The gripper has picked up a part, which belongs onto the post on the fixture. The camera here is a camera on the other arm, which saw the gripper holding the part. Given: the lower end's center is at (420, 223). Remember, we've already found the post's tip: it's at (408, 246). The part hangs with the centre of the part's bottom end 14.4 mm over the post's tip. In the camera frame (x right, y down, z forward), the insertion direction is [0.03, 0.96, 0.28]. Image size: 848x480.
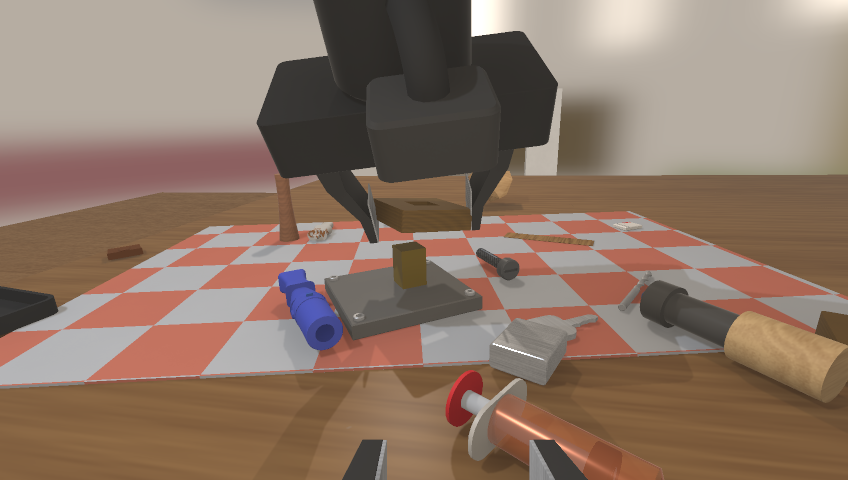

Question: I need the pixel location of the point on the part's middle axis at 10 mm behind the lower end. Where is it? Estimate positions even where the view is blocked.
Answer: (421, 207)
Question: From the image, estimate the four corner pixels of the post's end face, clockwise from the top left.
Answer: (392, 244), (415, 241), (425, 247), (401, 251)
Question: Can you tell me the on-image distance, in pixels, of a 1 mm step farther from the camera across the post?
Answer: 0.5
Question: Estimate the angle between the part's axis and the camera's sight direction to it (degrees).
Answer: 79
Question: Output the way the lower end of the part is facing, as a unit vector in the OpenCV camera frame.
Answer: [-0.07, 0.97, 0.23]
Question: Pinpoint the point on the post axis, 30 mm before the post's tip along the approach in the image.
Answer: (406, 199)
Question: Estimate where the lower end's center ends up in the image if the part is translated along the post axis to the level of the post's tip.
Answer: (420, 245)
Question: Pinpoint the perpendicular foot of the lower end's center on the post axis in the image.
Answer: (407, 224)
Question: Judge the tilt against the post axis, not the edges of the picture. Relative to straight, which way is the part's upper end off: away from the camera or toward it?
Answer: Its upper end is off away from the camera.
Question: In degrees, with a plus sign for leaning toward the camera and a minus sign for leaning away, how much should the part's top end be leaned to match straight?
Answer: +3°
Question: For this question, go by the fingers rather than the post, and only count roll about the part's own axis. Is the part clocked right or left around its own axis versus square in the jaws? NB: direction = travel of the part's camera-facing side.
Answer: right
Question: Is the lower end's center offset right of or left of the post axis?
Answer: right
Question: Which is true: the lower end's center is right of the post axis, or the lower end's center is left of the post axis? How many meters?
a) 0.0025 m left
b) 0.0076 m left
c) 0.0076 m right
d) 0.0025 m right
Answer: c
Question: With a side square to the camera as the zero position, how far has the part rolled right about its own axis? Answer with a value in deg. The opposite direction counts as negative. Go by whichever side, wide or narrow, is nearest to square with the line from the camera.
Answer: 28
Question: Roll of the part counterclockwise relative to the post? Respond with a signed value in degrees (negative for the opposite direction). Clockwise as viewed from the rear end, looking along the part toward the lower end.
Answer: 3
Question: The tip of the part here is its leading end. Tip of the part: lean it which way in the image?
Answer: Right
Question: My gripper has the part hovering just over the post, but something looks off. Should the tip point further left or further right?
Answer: Further right.
